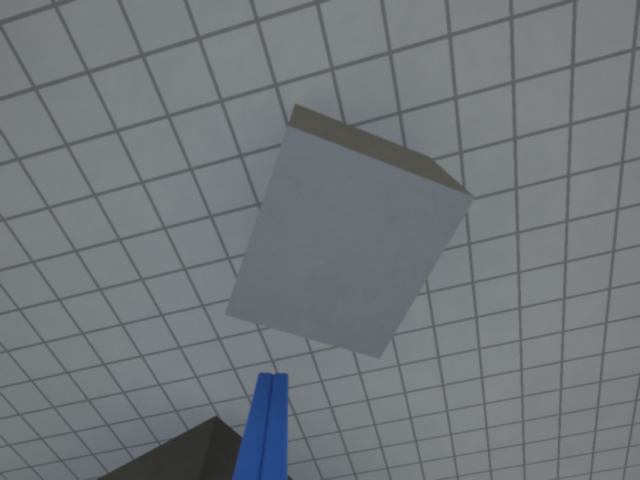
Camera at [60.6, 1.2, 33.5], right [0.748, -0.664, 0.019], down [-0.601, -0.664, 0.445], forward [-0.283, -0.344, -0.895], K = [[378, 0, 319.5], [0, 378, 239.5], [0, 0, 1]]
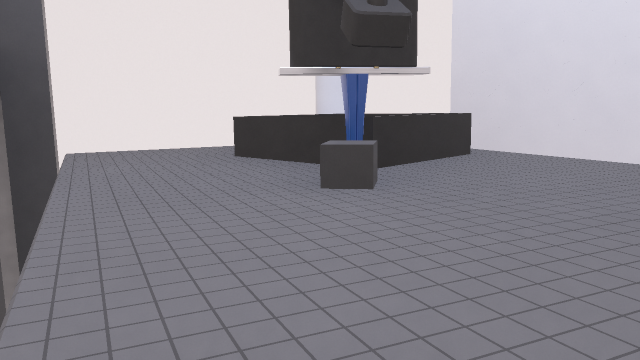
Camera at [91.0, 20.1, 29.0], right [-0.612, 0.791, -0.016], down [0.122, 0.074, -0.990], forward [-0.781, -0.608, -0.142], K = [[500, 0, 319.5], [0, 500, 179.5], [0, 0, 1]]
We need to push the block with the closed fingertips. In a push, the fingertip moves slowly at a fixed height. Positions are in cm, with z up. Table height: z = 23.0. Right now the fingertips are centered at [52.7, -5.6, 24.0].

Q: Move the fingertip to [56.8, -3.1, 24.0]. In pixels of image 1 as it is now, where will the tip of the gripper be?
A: [315, 273]

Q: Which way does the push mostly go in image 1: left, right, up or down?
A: up

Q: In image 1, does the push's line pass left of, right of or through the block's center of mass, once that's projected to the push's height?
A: Through it

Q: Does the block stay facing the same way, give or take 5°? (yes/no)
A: yes
